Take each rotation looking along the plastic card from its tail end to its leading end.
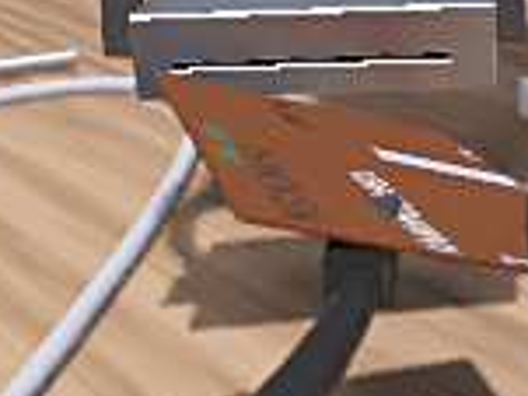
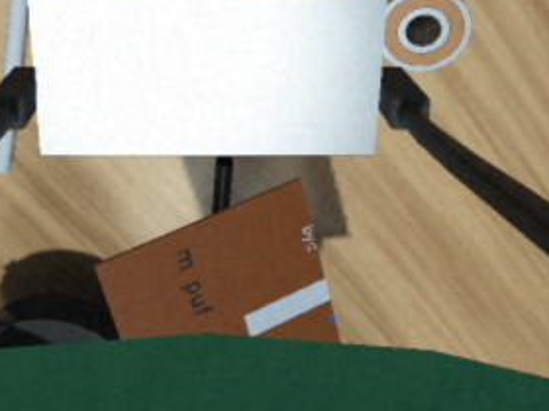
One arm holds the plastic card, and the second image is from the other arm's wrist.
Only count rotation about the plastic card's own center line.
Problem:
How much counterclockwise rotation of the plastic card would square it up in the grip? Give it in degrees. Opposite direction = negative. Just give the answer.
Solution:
18

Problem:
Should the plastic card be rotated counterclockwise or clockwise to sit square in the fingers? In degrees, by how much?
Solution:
counterclockwise, 18 deg
